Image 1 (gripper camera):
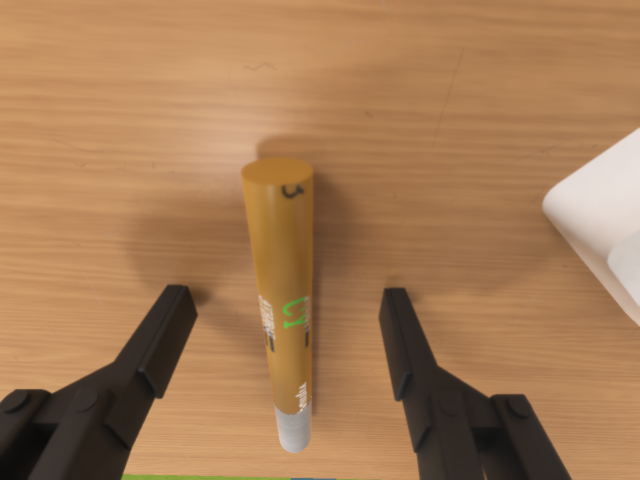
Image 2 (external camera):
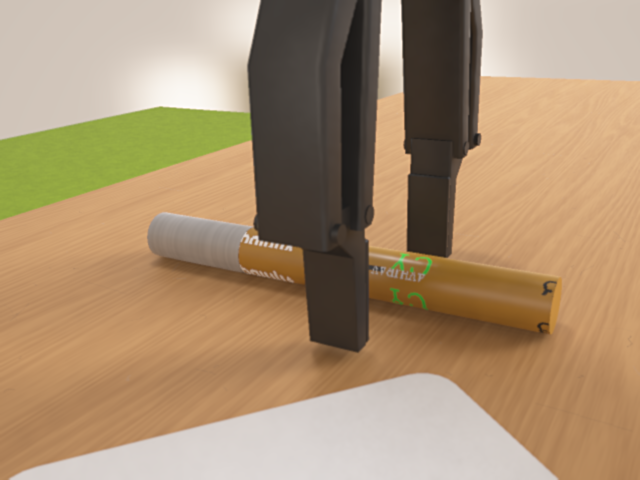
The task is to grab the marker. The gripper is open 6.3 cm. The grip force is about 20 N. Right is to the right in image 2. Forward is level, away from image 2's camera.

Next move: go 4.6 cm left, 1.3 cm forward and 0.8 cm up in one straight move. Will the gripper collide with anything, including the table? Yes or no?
No
